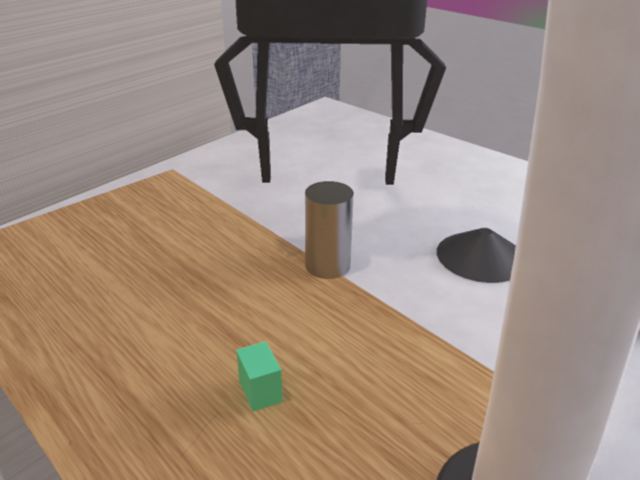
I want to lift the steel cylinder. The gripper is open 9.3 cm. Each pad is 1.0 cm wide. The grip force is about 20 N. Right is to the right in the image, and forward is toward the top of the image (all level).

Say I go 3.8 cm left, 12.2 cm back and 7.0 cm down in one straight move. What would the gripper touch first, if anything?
Nothing
